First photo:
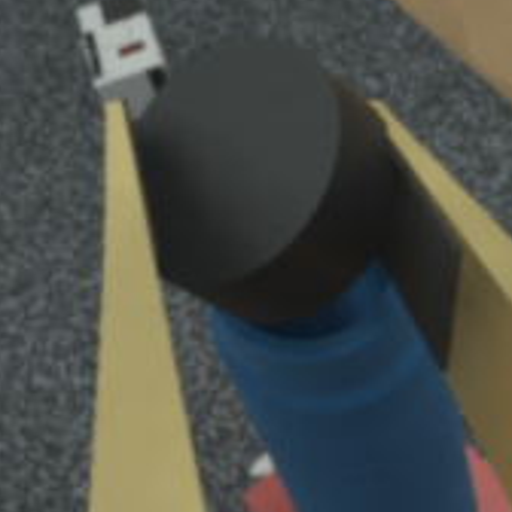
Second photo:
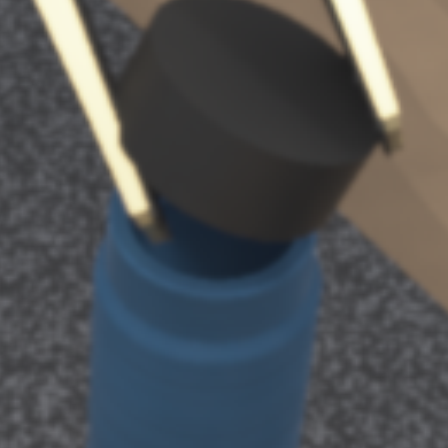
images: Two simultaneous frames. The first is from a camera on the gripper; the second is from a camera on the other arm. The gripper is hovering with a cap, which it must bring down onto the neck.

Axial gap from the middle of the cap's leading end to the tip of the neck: 14 mm
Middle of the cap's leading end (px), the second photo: [221, 153]
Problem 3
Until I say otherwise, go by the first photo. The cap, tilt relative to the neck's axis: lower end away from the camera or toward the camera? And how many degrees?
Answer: 0°
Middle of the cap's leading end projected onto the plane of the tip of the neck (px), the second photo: [214, 221]
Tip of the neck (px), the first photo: [303, 261]
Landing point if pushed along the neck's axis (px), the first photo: [302, 253]
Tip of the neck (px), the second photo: [213, 214]
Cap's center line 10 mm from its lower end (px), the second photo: [253, 98]
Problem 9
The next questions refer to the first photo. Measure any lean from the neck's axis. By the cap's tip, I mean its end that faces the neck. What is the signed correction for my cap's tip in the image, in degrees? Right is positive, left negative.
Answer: -24°
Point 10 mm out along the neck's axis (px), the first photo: [289, 222]
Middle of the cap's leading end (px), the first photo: [284, 198]
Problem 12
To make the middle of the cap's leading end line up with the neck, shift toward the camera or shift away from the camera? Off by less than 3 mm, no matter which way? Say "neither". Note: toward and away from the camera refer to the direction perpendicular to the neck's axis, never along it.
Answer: neither
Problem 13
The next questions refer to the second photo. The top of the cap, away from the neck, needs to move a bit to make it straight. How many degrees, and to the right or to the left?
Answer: 22° to the left
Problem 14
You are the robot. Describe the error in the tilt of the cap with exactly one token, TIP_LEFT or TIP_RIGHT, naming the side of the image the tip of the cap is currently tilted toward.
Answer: TIP_LEFT
